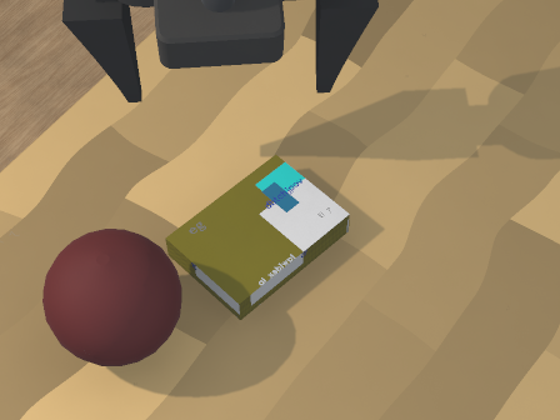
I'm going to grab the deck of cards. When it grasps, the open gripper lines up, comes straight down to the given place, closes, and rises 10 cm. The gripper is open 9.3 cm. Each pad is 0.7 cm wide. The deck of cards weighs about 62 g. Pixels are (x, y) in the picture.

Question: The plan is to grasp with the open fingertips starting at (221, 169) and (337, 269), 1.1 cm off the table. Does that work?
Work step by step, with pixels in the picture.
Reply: Way in: clear.
The fingers overlap it by 0.6 cm from their tips.
Width at the pads: 5.7 cm
Once gripped, the pads press on it head-on.
Weight: about 62 g
Center of mass: (258, 234), 1.4 cm horizontally from the middle of where it's gripped
The pads can hold that.
Answer: Yes.
